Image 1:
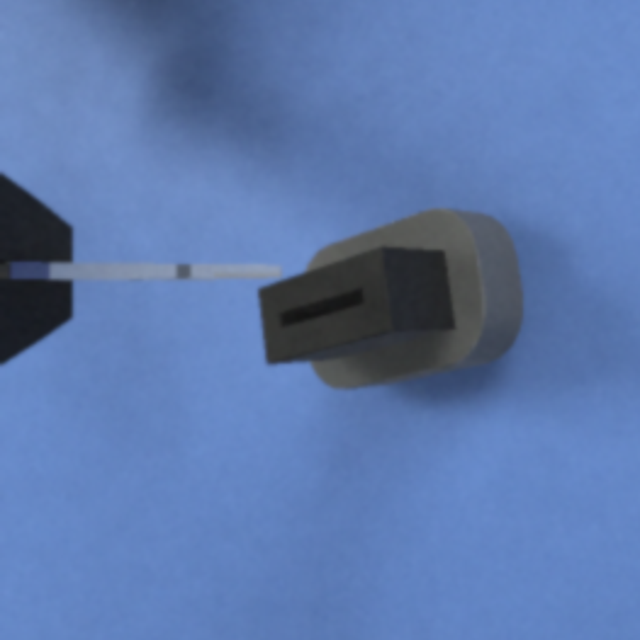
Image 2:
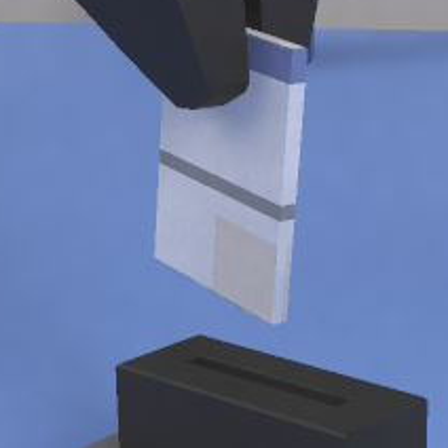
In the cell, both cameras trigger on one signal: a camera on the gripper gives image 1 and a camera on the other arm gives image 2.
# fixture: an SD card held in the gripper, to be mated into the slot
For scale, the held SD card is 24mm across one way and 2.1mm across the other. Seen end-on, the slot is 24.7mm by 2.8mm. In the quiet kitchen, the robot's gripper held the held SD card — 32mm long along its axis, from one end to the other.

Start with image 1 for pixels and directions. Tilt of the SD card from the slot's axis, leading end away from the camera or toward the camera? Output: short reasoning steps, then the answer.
If it were straight, the SD card would be seen about 61° from end-on
It's seen about 68° from end-on
Its tail end leans 68 - 61 = 7° away from the camera, so its leading end points toward the camera
Answer: Toward
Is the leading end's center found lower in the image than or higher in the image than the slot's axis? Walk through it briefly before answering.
Leading end at x=248, y=272, slot at x=319, y=308
Gap along the axis ≈ 12.8 mm
Pushed straight in, it lands at x=321, y=274
Its miss has a component of 34.3 px up in the image
Scale that way ≈ 5.33 px/mm
Offset = 34.3 / 5.33 = 6.4 mm
Answer: Higher
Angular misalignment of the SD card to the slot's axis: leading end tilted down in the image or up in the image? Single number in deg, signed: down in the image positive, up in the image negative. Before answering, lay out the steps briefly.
Leading end at x=248, y=272
20 mm back along its center line: x=97, y=272
If it were straight, that would be at x=103, y=268
The difference has a component of 3.2 px down in the image
At about 6.71 px/mm, that's 3.2 / 6.71 = 0.5 mm
Its tail end leans asin(0.5 / 20) = 1° that way, so its leading end points up in the image
Answer: -1
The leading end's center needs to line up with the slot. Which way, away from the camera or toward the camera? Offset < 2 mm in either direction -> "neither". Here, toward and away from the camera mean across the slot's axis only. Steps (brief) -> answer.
Image 1: leading end at x=248, y=272, slot at x=319, y=308
Image 2: leading end at x=217, y=289, slot at x=265, y=379
Let g be the gap along the axis, d the offset away from image 1's camera, and s the offset downward in image 1
s ≈ -6.4 mm
In image 1 it looks 10.4 mm out along the axis: 0.84 g + 0.54 d + 0.01 s = 10.4
In image 2 it looks 10.8 mm out along the axis: 0.94 g - 0.28 d + 0.21 s = 10.8
Solving: g = 12.8 mm, d = -0.5 mm
Answer: neither
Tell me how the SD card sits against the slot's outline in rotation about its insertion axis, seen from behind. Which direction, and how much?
Clockwise, 11 degrees
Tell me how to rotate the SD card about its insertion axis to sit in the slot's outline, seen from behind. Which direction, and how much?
Counterclockwise, 11 degrees
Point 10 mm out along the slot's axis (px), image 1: x=263, y=309
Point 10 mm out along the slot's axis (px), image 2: x=263, y=302
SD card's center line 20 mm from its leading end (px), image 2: x=227, y=128
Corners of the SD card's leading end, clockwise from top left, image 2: x=154, y=258, x=168, y=255, x=286, y=322, x=271, y=326
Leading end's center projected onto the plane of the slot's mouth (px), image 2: x=220, y=390
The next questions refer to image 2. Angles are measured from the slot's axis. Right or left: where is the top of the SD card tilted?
right
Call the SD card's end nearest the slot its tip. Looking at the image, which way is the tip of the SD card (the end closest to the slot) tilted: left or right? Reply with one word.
left
